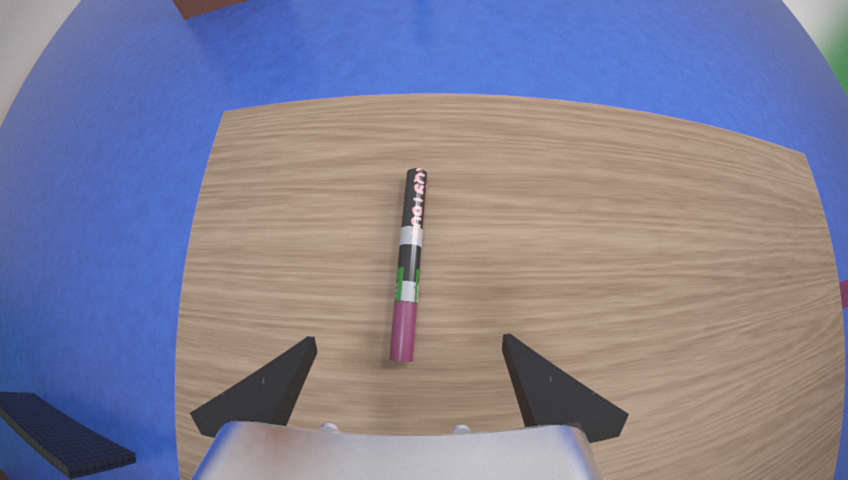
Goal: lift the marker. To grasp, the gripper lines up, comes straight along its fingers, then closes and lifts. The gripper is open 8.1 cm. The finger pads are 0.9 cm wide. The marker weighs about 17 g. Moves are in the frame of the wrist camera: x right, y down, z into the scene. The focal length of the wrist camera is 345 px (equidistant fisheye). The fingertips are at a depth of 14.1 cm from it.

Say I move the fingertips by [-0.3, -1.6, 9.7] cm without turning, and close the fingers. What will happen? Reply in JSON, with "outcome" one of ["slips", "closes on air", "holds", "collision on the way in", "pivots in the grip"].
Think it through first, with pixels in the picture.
Open fingertips: [352, 282] and [467, 280]
Their height above the table: 0.8 cm
Way in: clear.
The fingers overlap it by 1.2 cm from their tips.
Width at the pads: 1.5 cm
Once gripped, the pads press on it about 5° from head-on.
Weight: about 17 g
Center of mass: [409, 261]
The pads can hold that.
Answer: {"outcome": "holds"}
